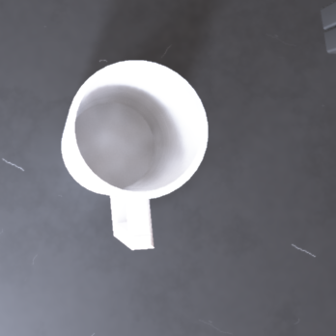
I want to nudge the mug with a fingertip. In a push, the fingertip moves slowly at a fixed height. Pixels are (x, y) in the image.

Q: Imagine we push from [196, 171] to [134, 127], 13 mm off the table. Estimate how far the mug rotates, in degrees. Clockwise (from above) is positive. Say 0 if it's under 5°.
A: -32

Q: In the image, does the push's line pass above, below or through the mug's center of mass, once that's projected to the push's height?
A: Above it
